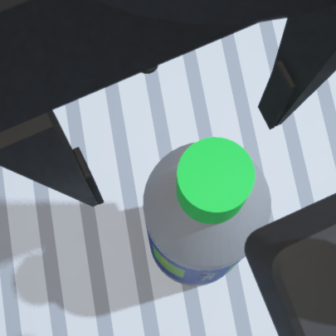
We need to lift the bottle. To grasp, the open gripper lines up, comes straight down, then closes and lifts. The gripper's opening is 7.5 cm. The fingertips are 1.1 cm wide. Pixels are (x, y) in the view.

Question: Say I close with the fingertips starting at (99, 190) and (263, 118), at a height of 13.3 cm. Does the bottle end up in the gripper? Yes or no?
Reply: No
